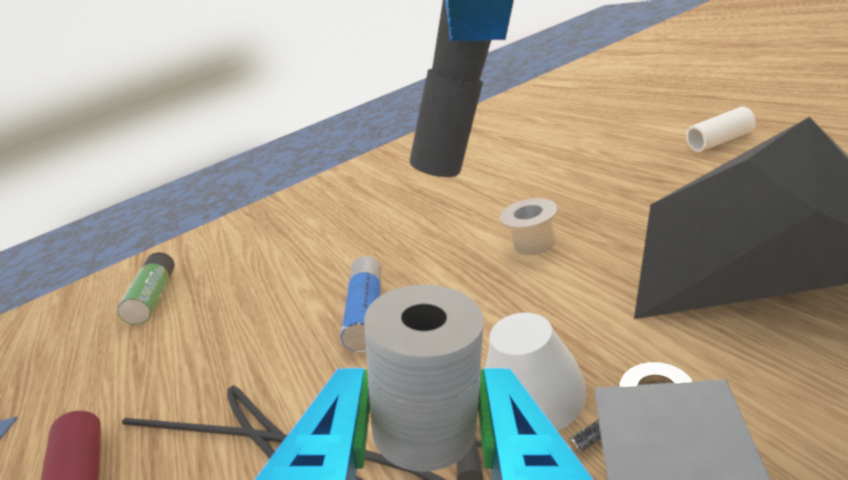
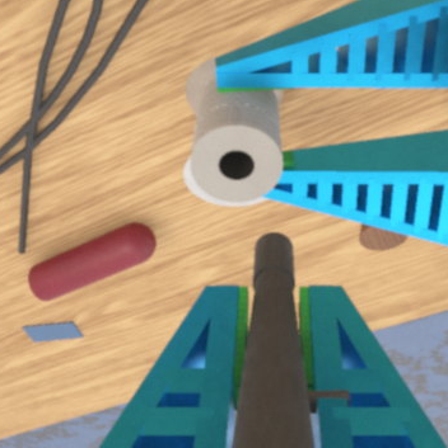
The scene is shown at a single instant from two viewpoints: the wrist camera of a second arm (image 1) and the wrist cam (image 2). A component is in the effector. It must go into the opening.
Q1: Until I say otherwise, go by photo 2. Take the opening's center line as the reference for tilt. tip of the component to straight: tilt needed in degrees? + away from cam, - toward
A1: -12°

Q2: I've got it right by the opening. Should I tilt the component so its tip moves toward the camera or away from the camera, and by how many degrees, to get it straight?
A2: Tip toward the camera, 12°

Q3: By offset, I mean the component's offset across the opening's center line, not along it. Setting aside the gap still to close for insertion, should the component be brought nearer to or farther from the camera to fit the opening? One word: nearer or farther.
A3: farther

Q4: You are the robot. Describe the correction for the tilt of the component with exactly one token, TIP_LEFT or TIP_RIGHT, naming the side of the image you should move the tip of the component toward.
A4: TIP_LEFT

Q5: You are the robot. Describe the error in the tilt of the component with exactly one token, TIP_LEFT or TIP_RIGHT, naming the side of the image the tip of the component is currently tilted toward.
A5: TIP_RIGHT

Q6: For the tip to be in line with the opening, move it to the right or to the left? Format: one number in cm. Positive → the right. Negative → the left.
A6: -0.7

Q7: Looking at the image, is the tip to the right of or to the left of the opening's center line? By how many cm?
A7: 0.7 cm right
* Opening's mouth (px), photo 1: (423, 316)
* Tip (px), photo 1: (434, 168)
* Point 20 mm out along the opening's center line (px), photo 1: (423, 197)
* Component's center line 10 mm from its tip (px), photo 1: (453, 82)
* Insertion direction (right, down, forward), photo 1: [0.00, 0.88, 0.47]
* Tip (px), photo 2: (273, 248)
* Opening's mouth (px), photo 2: (236, 165)
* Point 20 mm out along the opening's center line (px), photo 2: (234, 230)
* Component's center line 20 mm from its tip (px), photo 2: (273, 322)
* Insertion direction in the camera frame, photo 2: [-0.04, -0.53, 0.85]
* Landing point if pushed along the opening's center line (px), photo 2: (269, 159)
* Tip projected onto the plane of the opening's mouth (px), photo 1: (432, 344)

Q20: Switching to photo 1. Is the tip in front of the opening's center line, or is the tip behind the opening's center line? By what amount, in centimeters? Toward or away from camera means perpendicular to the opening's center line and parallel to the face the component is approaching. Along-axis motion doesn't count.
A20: 0.7 cm in front

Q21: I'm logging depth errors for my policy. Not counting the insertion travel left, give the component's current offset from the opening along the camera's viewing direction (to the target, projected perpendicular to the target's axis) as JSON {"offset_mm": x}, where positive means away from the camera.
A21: {"offset_mm": -7}
